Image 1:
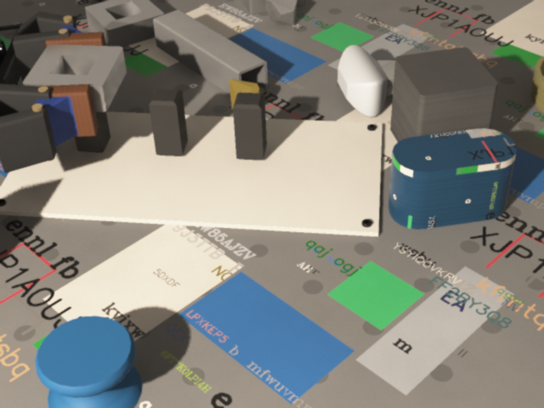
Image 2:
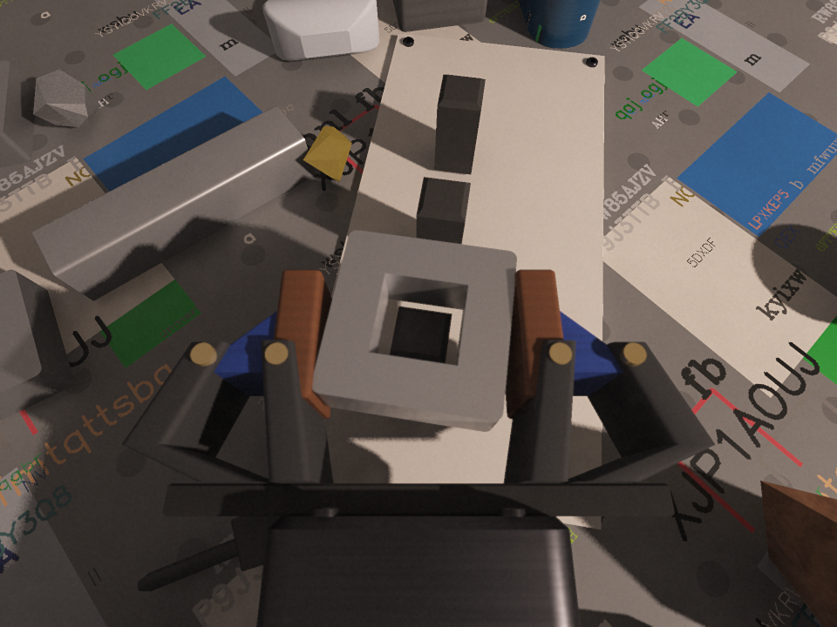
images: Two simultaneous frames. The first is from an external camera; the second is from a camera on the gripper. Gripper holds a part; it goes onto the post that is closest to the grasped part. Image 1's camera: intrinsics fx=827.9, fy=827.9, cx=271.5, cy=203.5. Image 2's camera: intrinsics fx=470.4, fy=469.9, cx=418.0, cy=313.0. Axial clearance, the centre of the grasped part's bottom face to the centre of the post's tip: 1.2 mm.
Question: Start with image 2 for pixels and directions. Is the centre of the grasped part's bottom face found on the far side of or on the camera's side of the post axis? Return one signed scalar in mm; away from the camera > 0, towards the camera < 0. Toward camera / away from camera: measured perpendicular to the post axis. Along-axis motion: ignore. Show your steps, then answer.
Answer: Image 2: leading end at (419, 339), post at (421, 332)
Image 1: leading end at (79, 89), post at (83, 91)
Let g be the gap along the axis, d the offset away from image 2's camera, and s the offset to the right in image 2
s ≈ -0.4 mm
In image 2 it looks -1.7 mm out along the axis: 0.35 g + 0.94 d = -1.7
In image 1 it looks 1.5 mm out along the axis: 0.87 g - 0.13 d - 0.49 s = 1.5
Solving: g = 1.2 mm, d = -2.2 mm
=> -2.2

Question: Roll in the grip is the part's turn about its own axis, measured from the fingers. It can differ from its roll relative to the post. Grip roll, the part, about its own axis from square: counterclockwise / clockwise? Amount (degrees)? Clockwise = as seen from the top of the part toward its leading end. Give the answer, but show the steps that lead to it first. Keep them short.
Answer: Across its leading end, its midline runs from (340, 327) to (500, 351)
Square in the fingers, that would run from (339, 339) to (500, 339)
So it's rolled about 9° clockwise
=> Clockwise, 9°
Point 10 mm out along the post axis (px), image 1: (80, 74)
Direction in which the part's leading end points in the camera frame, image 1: [0.03, 0.78, 0.63]
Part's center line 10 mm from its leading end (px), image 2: (419, 324)
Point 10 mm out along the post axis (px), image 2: (421, 317)
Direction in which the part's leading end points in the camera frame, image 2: [0.00, 0.39, 0.92]
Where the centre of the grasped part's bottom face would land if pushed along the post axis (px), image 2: (419, 341)
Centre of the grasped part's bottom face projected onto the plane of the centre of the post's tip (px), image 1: (79, 91)
